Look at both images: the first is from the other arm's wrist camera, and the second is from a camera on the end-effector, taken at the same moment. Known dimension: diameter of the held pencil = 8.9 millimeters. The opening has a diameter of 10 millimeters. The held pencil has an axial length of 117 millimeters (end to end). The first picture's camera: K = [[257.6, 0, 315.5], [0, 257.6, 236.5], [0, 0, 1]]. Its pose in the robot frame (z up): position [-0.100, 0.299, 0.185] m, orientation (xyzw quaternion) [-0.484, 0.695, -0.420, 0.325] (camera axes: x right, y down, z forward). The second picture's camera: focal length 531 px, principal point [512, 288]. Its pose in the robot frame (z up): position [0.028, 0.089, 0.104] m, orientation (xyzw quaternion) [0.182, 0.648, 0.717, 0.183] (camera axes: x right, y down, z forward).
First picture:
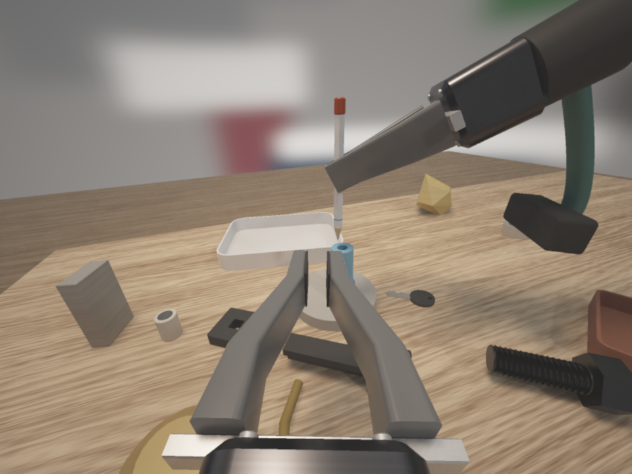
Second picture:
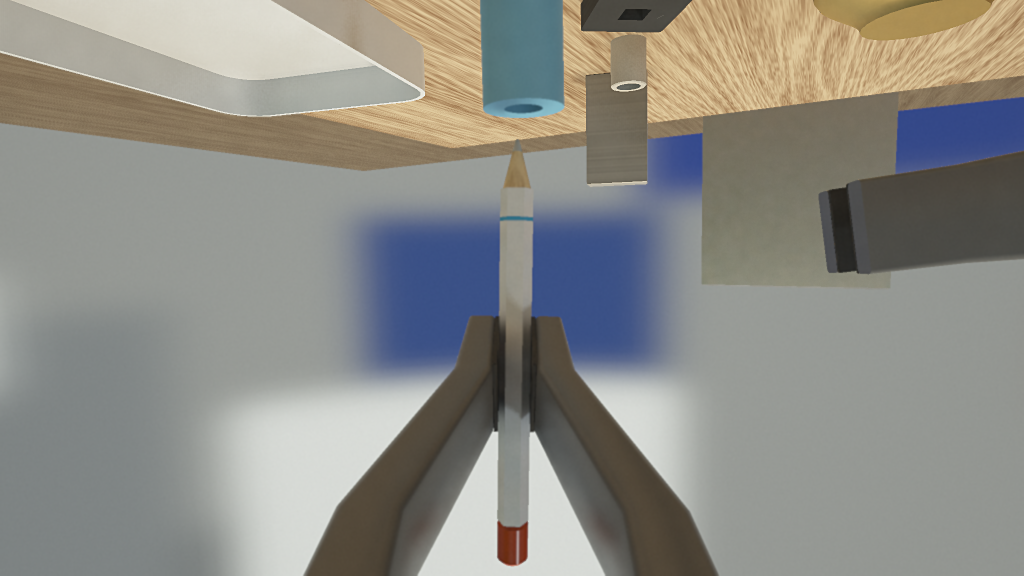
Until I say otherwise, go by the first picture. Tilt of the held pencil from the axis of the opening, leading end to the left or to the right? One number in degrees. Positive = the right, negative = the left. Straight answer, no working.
-1

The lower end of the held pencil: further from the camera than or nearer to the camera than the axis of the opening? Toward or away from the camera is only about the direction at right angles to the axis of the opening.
Further

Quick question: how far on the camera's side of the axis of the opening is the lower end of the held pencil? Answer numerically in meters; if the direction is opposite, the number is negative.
-0.002

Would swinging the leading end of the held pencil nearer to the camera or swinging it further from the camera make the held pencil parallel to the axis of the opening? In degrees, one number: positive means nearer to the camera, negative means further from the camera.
-2
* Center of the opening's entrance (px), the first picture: [342, 247]
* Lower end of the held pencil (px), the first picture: [337, 239]
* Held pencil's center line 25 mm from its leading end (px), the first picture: [338, 214]
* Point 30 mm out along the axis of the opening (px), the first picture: [342, 217]
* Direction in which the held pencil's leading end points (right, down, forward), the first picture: [0.02, 0.91, 0.41]
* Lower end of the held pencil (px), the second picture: [517, 139]
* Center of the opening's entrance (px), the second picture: [523, 108]
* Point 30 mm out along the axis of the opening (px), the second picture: [526, 226]
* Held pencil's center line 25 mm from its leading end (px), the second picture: [516, 233]
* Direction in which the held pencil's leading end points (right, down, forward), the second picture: [0.01, -1.00, -0.08]
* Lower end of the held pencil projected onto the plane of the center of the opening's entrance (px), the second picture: [516, 113]
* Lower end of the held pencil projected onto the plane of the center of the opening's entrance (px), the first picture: [337, 246]
